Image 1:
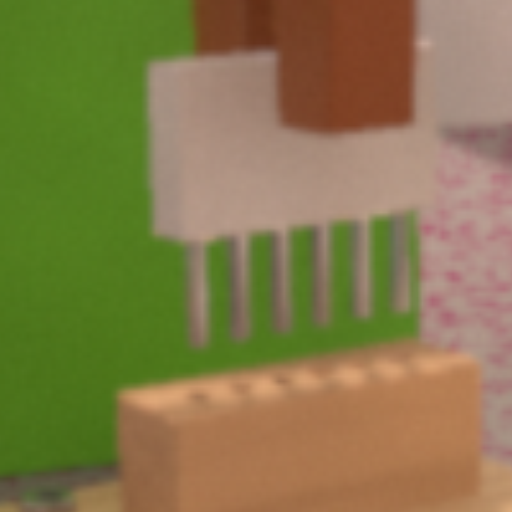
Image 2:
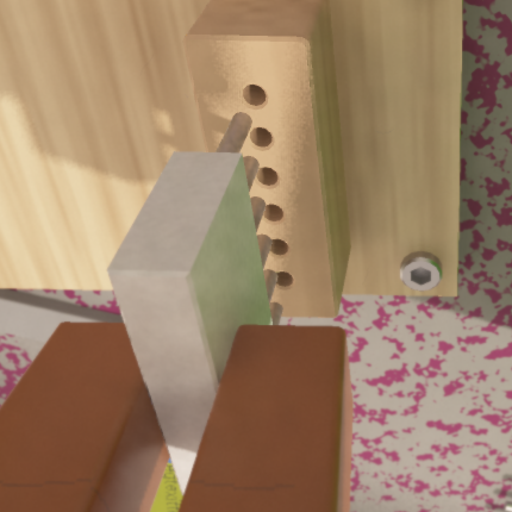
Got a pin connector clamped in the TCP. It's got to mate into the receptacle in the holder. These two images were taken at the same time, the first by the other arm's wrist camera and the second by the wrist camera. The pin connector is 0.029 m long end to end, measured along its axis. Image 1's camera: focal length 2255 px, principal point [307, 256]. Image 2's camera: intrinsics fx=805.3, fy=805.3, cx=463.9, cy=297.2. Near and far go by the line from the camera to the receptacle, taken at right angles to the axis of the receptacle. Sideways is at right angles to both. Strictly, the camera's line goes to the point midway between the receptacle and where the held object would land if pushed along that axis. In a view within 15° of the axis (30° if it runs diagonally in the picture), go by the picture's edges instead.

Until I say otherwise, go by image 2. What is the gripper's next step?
It's lined up and straight, so push it straight in.
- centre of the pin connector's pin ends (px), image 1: [301, 326]
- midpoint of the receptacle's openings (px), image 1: [302, 375]
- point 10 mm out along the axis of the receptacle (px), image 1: [299, 284]
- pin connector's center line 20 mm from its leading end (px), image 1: [297, 140]
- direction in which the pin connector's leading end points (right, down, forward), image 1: [0.02, 0.98, 0.20]
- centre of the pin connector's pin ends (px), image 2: [260, 222]
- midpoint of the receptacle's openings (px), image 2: [269, 196]
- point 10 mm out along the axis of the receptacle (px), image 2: [252, 246]
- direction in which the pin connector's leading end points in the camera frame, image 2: [0.01, -0.64, 0.77]
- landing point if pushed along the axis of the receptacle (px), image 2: [269, 197]
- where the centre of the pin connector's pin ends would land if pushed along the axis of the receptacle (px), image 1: [303, 375]
